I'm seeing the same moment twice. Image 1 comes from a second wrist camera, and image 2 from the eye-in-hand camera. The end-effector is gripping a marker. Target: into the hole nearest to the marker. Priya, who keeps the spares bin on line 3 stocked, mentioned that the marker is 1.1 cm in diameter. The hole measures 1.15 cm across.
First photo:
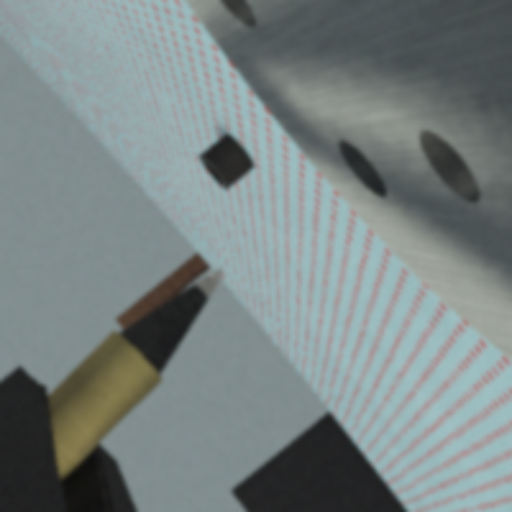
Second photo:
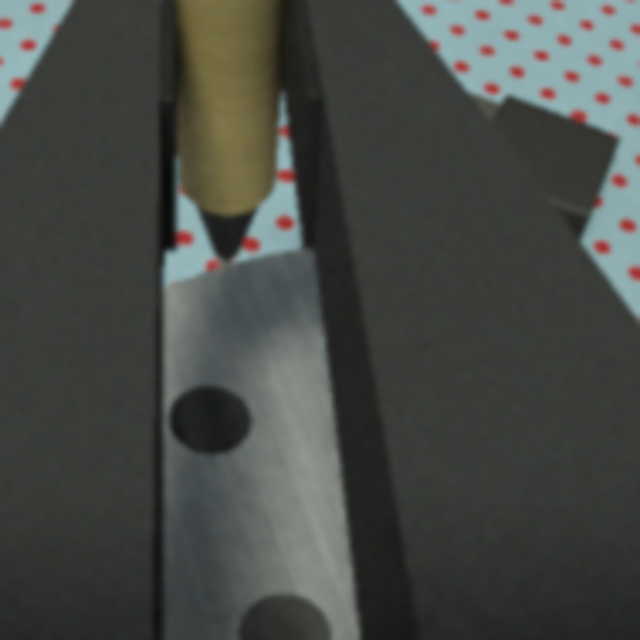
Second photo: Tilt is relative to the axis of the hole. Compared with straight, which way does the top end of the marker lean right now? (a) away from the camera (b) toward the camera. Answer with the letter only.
b

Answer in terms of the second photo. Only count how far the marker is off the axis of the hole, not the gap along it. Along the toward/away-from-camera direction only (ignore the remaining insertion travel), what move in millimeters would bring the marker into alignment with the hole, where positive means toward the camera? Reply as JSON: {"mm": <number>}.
{"mm": 3}

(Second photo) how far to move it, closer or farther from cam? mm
closer, 3 mm

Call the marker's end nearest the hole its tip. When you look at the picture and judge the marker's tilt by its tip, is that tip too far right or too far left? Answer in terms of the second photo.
The tip is too far right.

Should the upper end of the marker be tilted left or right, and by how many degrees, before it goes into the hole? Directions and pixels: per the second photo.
Right, 3 degrees
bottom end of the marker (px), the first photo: (222,270)
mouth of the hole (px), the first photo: (362,169)
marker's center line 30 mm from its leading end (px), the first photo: (88,404)
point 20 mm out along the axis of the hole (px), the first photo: (268,246)
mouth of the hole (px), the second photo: (210,419)
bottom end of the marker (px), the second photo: (226,271)
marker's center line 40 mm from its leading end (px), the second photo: (230,46)
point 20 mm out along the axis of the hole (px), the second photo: (221,331)
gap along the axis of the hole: 28 mm
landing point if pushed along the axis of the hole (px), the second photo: (210,399)
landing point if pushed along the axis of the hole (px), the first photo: (352,164)

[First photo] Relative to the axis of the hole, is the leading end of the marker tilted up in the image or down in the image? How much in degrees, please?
up, 6°

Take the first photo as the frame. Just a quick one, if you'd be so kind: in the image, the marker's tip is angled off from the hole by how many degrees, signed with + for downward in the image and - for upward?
-6°
